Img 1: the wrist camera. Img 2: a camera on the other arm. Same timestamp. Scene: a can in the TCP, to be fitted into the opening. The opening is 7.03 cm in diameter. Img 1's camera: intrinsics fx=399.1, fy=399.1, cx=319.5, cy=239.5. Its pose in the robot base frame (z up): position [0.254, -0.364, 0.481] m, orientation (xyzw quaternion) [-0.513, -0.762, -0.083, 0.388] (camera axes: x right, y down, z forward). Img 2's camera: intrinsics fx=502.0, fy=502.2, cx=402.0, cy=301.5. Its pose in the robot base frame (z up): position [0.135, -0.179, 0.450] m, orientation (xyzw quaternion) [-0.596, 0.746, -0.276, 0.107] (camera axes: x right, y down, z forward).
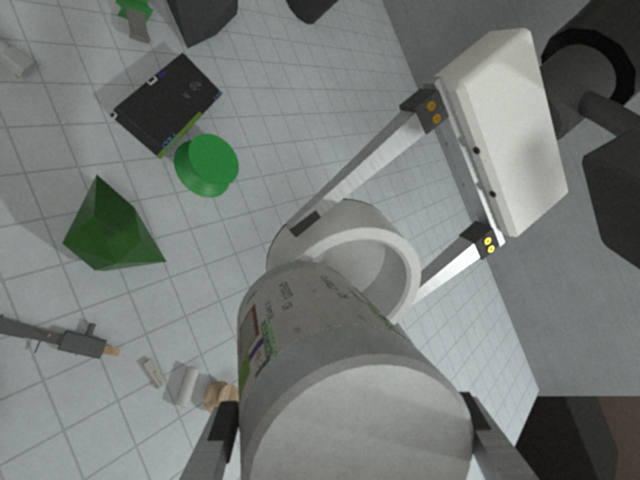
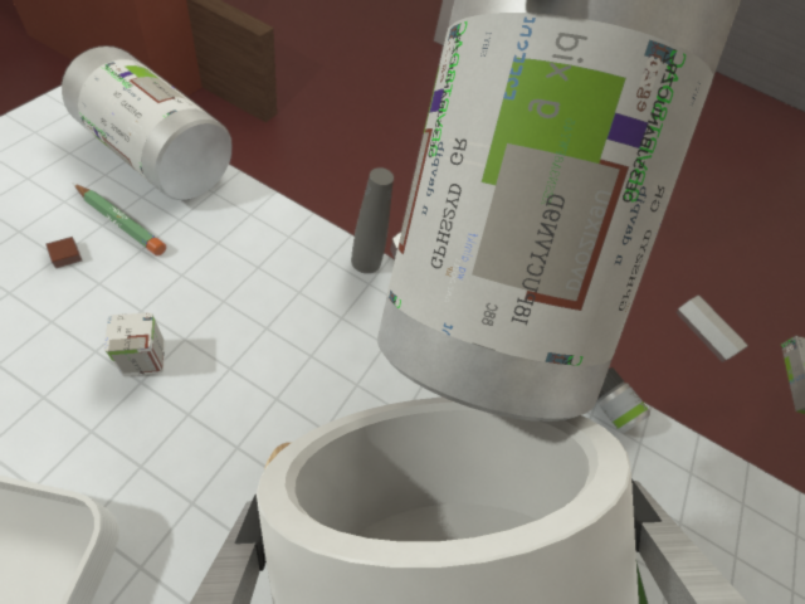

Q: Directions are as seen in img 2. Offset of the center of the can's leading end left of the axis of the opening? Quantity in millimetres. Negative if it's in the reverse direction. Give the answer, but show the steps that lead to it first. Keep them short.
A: Leading end at (482, 367), opening at (437, 451)
Gap along the axis ≈ 12.4 mm
Pushed straight in, it lands at (486, 406)
Its miss has a component of 51.9 px right
Scale that way ≈ 3.65 px/mm
Offset = 51.9 / 3.65 = 14.2 mm
Answer: -14.2
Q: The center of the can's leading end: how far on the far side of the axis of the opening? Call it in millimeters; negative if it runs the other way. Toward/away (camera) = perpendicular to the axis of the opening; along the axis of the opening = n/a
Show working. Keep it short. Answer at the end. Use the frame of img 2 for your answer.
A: Img 2: leading end at (482, 367), opening at (437, 451)
Img 1: leading end at (300, 320), opening at (352, 294)
Let g be the gap along the axis, d the offset away from img 2's camera, and s the offset to the right in img 2
s ≈ 14.2 mm
In img 2 it looks 23.0 mm out along the axis: 0.92 g + 0.4 d - 0.02 s = 23.0
In img 1 it looks -30.4 mm across the axis (right is positive): -1.0 d - 0.02 s = -30.4
Solving: g = 12.2 mm, d = 30.1 mm
Answer: +30.1
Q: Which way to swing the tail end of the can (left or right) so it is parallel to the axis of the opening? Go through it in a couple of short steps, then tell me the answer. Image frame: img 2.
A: Leading end at (482, 367)
50 mm back along its center line: (530, 202)
If it were straight, that would be at (467, 199)
The difference has a component of 60.5 px right
At about 3.6 px/mm, that's 60.5 / 3.6 = 16.8 mm
Its tail end leans asin(16.8 / 50) = 20° that way, so its leading end points left
Answer: left
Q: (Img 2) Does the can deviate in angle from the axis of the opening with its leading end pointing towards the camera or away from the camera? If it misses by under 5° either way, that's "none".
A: away
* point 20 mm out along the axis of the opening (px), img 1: (364, 317)
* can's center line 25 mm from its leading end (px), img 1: (309, 340)
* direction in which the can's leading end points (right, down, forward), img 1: [-0.21, -0.18, 0.96]
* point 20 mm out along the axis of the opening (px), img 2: (429, 373)
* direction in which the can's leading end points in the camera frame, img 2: [-0.22, 0.94, 0.25]
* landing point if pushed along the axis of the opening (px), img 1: (295, 305)
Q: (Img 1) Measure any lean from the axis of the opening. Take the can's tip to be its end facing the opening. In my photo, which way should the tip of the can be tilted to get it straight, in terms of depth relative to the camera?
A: Toward the camera
